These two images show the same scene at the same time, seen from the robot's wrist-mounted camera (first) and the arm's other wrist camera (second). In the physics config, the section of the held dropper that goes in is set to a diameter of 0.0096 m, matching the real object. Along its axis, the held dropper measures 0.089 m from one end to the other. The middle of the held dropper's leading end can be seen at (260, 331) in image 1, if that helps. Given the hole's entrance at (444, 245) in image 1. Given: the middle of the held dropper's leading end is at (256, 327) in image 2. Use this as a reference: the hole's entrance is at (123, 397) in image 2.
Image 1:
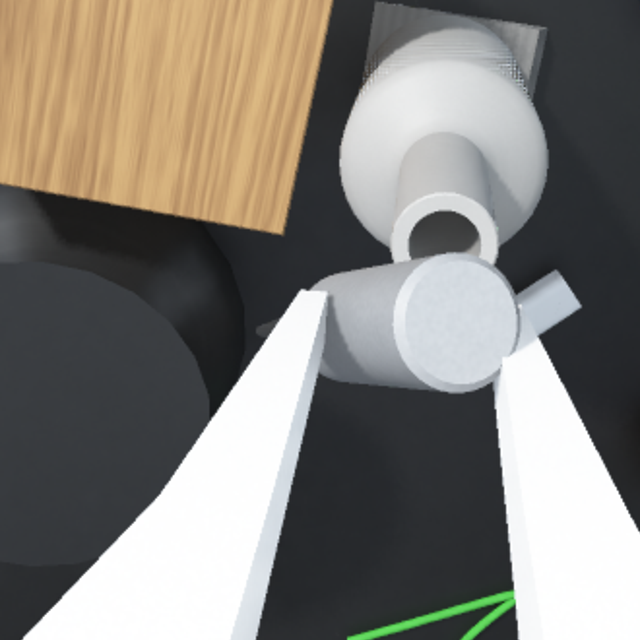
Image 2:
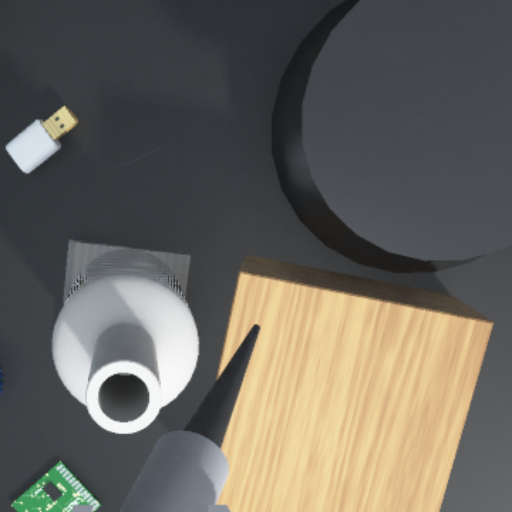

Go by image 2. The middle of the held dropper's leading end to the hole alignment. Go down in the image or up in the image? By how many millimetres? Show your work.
Tip at (256, 327), hole at (123, 397)
Gap along the axis ≈ 1.5 mm
Pushed straight in, it lands at (255, 326)
Its miss has a component of 71.3 px up in the image
Scale that way ≈ 3.83 px/mm
Offset = 71.3 / 3.83 = 18.6 mm
Final answer: down, 18.6 mm
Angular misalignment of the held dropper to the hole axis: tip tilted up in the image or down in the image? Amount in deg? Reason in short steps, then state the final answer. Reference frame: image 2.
Tip at (256, 327)
50 mm back along its center line: (191, 460)
If it were straight, that would be at (295, 378)
The difference has a component of 94.4 px down in the image
At about 4.85 px/mm, that's 94.4 / 4.85 = 19.5 mm
Its rear end leans asin(19.5 / 50) = 23° that way, so its tip points up in the image
Final answer: up, 23°
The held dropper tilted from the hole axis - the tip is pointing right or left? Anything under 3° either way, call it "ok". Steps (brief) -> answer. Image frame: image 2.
Tip at (256, 327)
50 mm back along its center line: (191, 460)
If it were straight, that would be at (295, 378)
The difference has a component of 95.8 px left
At about 5.07 px/mm, that's 95.8 / 5.07 = 18.9 mm
Its rear end leans asin(18.9 / 50) = 22° that way, so its tip points right
Final answer: right
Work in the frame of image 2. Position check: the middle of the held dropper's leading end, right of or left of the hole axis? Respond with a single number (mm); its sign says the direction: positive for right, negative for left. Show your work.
Tip at (256, 327), hole at (123, 397)
Gap along the axis ≈ 1.5 mm
Pushed straight in, it lands at (255, 326)
Its miss has a component of 130.8 px right
Scale that way ≈ 3.94 px/mm
Offset = 130.8 / 3.94 = 33.2 mm
Final answer: 33.2
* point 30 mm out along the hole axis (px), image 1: (445, 305)
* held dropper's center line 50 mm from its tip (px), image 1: (348, 327)
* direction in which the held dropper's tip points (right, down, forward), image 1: [-0.35, 0.02, 0.94]
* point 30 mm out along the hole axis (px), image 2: (122, 435)
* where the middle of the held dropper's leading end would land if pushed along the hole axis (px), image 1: (261, 327)
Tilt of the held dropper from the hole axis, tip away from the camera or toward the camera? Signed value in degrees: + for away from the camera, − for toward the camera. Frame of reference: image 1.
28
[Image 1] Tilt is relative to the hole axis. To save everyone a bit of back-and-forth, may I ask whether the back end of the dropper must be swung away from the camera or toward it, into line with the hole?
Away
